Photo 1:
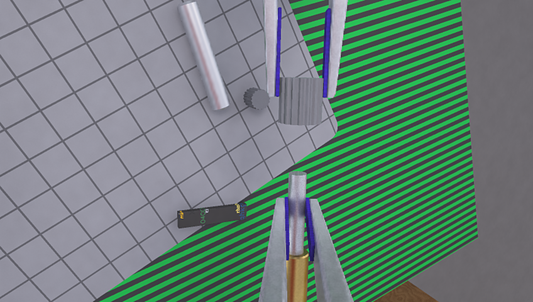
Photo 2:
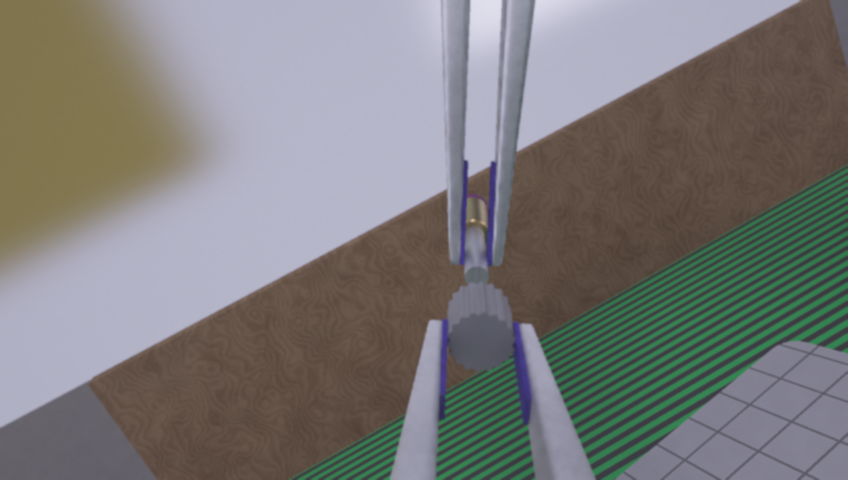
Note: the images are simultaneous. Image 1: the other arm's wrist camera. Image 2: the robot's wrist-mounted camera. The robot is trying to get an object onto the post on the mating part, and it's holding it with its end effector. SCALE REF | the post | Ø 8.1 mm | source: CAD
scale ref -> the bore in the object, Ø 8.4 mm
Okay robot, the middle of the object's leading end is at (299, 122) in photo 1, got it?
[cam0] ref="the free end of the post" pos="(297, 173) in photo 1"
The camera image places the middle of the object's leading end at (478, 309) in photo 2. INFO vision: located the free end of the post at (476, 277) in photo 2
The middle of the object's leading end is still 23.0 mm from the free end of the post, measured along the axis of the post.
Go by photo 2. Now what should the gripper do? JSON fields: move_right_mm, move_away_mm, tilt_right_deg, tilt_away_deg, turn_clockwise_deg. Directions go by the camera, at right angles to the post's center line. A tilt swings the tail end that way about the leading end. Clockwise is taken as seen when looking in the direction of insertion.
{"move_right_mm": 0.0, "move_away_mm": 0.0, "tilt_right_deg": 0, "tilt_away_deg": 0, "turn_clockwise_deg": 0}
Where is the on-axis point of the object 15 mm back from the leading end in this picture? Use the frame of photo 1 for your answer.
(301, 88)
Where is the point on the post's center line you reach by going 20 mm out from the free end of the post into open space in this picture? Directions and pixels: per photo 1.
(299, 129)
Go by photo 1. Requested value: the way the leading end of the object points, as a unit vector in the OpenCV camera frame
[-0.02, 0.98, 0.20]
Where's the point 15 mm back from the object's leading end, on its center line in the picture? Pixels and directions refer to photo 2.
(480, 334)
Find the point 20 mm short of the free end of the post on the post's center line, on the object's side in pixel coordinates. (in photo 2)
(478, 304)
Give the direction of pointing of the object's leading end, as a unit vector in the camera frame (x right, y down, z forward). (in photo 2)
[0.05, -0.37, 0.93]
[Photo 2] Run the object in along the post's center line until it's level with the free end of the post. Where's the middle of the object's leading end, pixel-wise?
(476, 277)
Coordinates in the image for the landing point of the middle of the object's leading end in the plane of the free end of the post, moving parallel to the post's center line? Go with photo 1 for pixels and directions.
(297, 173)
